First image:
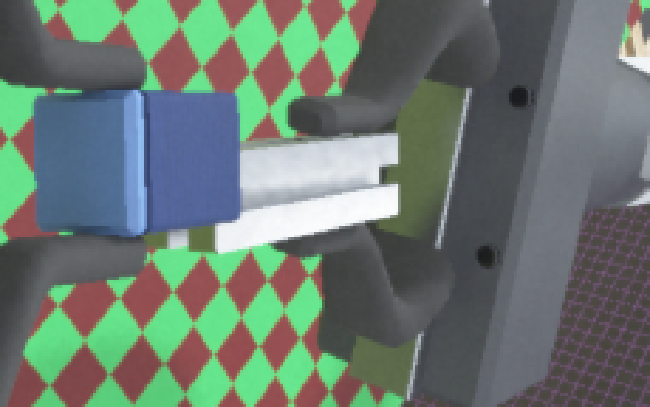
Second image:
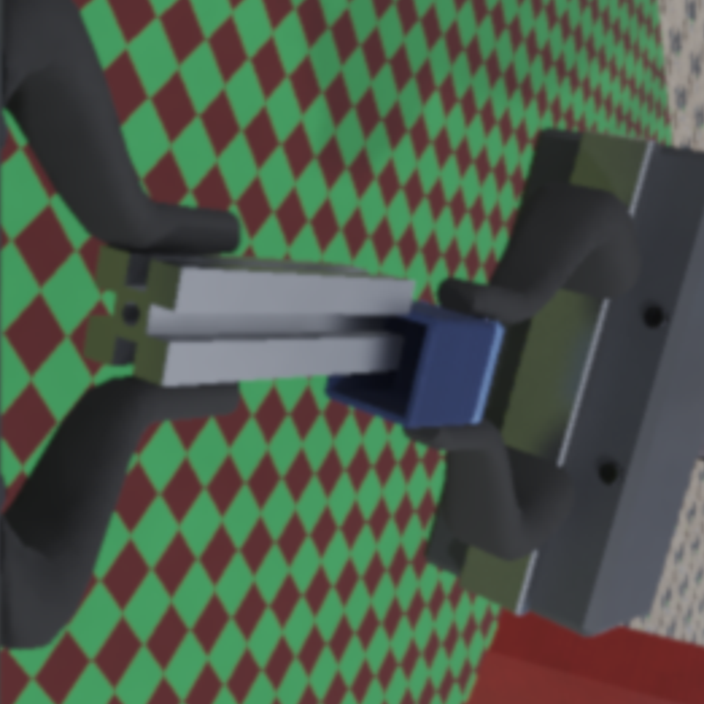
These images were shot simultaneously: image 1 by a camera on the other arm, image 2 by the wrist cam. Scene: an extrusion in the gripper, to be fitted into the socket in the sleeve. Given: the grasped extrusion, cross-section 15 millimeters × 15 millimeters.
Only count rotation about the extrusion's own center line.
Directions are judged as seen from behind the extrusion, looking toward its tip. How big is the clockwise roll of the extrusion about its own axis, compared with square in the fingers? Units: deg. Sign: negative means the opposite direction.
13
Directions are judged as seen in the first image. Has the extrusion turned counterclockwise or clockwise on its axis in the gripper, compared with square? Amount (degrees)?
13 deg counterclockwise
